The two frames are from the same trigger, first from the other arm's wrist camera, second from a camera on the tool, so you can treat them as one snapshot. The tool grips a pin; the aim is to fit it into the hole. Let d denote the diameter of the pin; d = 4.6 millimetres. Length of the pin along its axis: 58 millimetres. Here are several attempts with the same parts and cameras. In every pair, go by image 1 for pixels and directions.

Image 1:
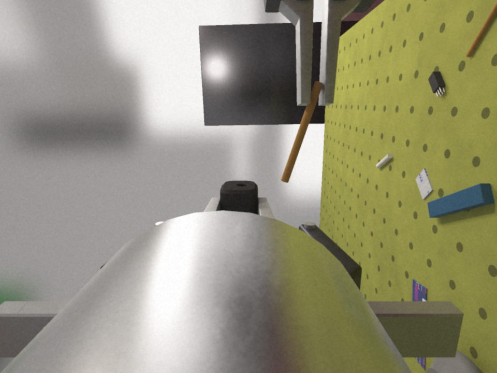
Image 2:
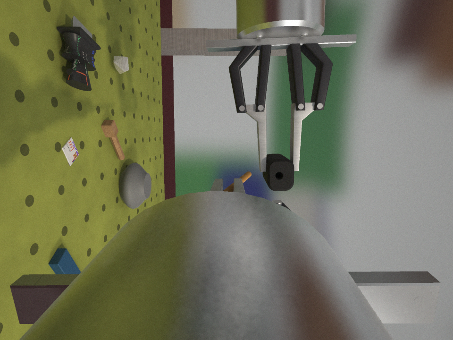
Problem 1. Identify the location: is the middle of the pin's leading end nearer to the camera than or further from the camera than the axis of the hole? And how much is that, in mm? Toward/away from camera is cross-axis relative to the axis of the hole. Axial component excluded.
nearer, 1.2 mm
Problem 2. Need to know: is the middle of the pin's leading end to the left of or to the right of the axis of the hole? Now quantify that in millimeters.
right, 25.1 mm
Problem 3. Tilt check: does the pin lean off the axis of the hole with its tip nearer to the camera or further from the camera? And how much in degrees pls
nearer, 3°
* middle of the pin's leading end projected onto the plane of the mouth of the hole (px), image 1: [284, 185]
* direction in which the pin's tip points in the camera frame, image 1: [-0.30, 0.93, 0.20]

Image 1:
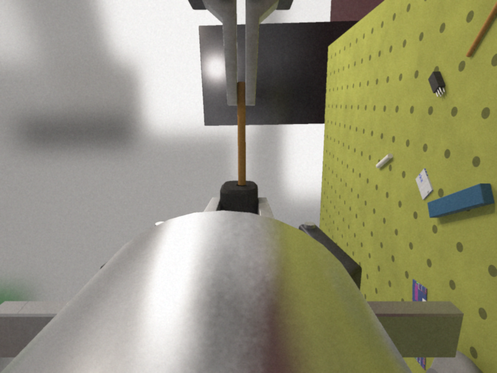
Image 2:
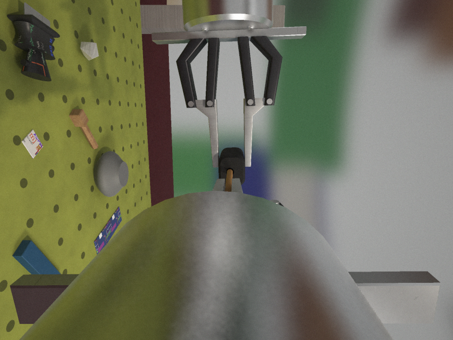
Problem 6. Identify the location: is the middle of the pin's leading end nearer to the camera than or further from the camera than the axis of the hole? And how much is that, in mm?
0.0 mm
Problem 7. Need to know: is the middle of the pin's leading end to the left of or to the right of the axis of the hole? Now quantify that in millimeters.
0.0 mm
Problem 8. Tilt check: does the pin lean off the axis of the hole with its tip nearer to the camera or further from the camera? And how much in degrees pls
0°
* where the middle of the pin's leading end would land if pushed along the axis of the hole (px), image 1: [241, 184]
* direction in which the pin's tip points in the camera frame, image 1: [0.00, 0.97, 0.24]

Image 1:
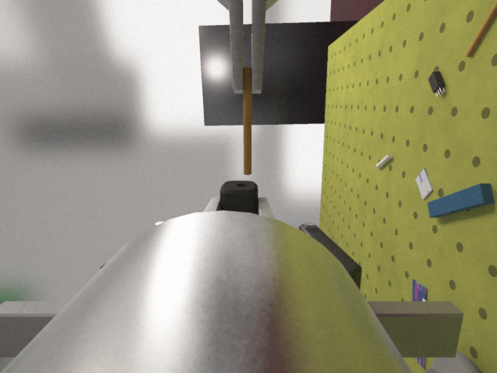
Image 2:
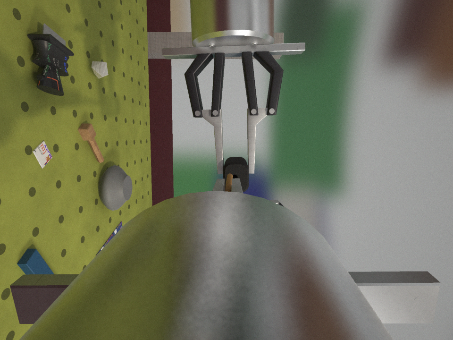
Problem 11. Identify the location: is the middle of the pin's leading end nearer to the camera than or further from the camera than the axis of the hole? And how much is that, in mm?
nearer, 3.1 mm
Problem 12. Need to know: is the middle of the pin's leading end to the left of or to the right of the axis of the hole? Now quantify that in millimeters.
right, 3.3 mm
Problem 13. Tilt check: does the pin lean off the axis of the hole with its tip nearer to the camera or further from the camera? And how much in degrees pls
0°
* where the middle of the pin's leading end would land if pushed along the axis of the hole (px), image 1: [247, 186]
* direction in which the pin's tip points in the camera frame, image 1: [0.00, 0.97, 0.24]

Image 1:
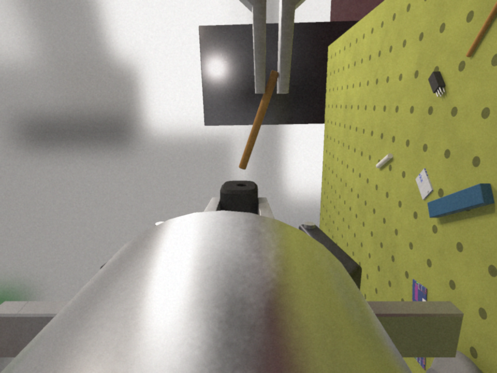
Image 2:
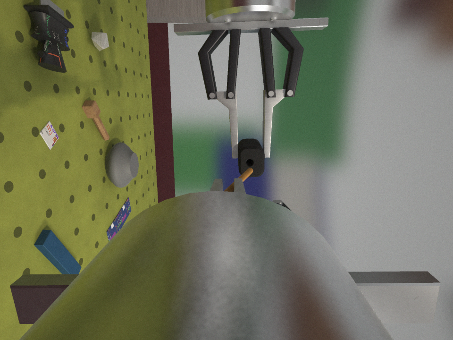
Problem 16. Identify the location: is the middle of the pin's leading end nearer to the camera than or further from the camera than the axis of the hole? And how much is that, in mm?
further, 4.2 mm
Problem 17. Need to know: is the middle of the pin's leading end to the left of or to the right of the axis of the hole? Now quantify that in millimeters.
right, 0.1 mm
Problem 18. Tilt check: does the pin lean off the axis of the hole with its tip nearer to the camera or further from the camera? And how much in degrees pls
0°
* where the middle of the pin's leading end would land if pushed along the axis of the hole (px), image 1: [242, 183]
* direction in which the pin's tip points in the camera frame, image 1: [-0.33, 0.92, 0.23]

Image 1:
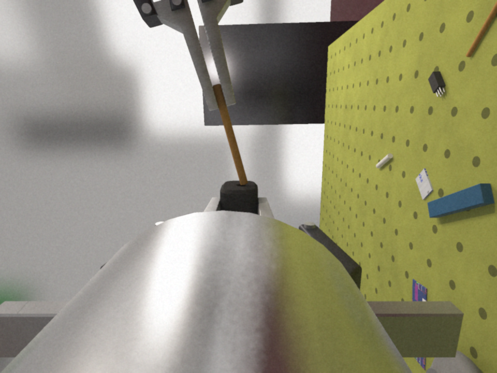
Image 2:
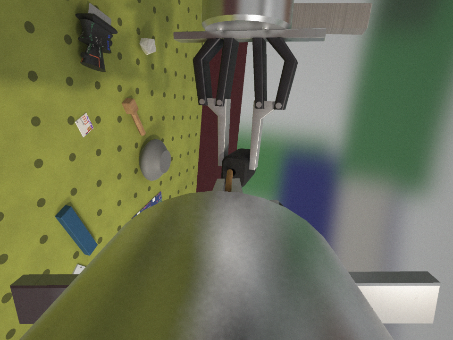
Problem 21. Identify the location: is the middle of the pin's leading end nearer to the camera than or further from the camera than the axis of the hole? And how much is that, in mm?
nearer, 0.4 mm
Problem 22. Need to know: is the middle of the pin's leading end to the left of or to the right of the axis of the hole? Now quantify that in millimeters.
right, 1.4 mm
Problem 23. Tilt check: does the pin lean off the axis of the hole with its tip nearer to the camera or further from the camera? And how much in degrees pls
0°
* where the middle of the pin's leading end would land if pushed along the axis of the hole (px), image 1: [244, 185]
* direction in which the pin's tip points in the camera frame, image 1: [0.26, 0.93, 0.24]

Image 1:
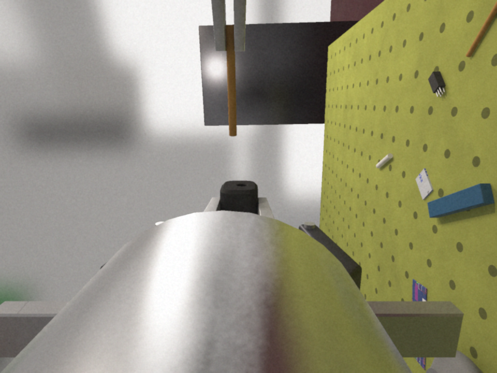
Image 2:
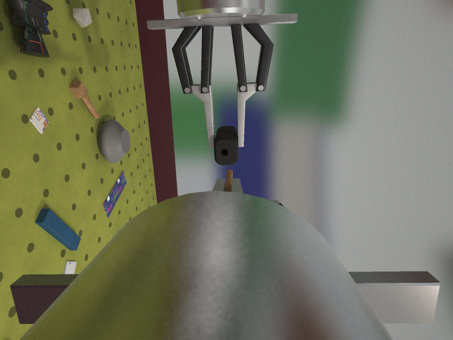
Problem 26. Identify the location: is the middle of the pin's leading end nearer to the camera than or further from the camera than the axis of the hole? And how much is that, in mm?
further, 7.0 mm
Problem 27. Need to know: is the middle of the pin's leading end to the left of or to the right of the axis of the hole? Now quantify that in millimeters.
left, 5.1 mm
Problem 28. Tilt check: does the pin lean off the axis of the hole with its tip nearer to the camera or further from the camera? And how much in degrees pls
further, 10°
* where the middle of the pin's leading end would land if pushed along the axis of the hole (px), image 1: [233, 182]
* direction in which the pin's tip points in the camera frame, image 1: [0.01, 0.91, 0.41]
